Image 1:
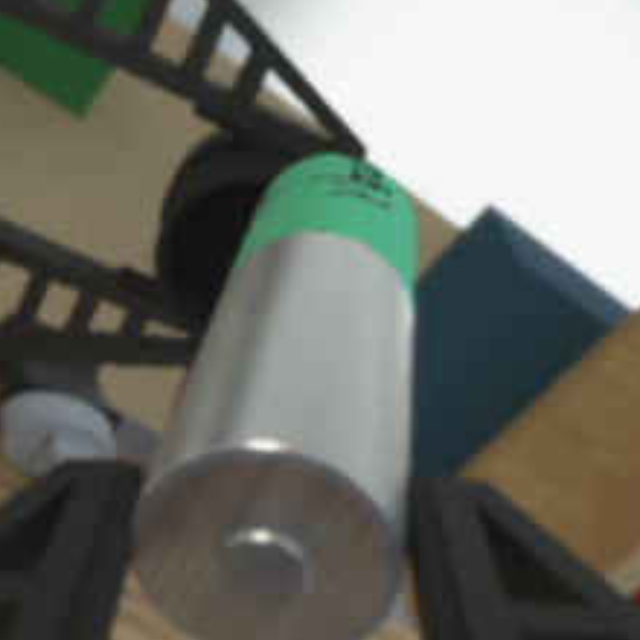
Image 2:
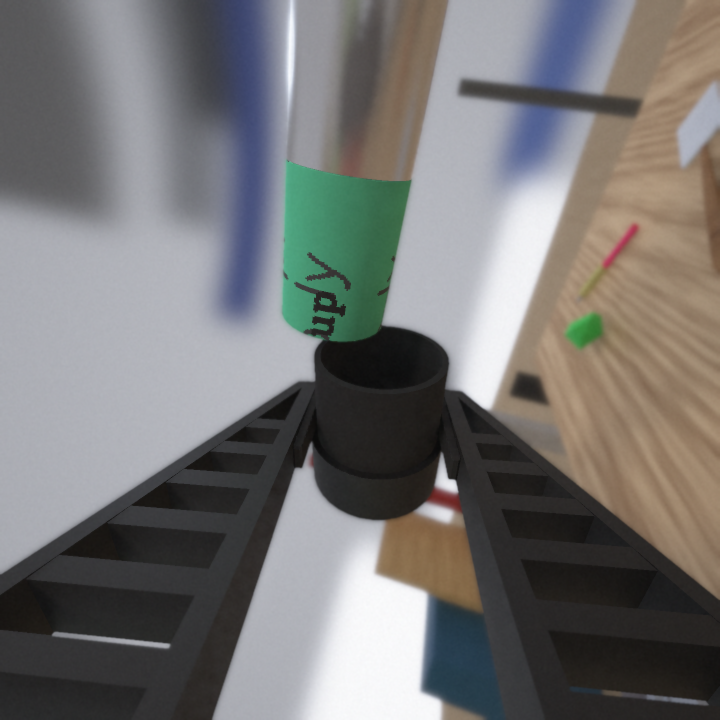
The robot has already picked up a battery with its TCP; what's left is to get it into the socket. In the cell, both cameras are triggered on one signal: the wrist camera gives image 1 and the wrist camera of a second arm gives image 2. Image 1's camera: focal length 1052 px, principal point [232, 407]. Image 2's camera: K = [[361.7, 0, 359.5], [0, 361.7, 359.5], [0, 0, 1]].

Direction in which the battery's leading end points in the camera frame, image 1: [0.16, -0.50, 0.85]
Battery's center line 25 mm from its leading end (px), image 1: [317, 311]
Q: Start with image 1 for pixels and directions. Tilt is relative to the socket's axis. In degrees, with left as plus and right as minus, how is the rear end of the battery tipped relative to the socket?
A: +6°
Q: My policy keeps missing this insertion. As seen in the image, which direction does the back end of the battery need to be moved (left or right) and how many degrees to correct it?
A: Right, 6 degrees
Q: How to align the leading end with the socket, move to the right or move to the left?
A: Left
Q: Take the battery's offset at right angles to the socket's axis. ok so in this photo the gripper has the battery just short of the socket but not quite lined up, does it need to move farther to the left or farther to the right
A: farther to the left
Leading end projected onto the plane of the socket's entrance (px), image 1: [333, 224]
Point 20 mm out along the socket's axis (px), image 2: [387, 249]
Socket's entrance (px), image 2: [381, 353]
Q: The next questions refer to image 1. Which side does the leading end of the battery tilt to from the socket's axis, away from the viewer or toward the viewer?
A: Toward
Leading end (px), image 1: [334, 232]
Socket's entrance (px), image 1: [247, 266]
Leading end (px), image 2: [332, 316]
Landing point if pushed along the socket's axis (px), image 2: [333, 333]
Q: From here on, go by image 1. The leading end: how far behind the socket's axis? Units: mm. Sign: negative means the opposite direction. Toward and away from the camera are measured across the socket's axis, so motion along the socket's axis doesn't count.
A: -6.3
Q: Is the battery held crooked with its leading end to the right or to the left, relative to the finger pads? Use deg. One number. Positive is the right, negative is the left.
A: 6
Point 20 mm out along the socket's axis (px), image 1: [239, 315]
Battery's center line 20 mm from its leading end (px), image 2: [344, 216]
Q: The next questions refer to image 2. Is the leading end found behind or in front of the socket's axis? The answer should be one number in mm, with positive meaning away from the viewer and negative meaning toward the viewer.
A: 8.6
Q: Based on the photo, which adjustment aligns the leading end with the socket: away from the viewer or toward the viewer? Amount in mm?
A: 8.6 mm toward
